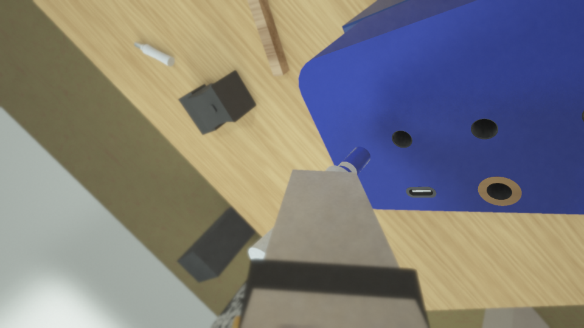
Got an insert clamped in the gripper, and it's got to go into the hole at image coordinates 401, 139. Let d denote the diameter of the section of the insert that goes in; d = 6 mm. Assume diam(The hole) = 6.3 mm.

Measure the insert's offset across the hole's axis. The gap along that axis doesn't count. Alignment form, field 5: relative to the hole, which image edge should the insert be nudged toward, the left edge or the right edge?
Right edge
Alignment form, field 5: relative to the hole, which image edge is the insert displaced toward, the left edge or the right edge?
Left edge
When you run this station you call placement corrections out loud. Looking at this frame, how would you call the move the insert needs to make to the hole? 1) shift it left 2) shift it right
2
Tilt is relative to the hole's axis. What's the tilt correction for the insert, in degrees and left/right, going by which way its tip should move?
4.9° left
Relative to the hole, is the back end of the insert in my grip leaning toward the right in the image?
No
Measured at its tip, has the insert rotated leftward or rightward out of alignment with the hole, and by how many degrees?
Rightward, 4.9°
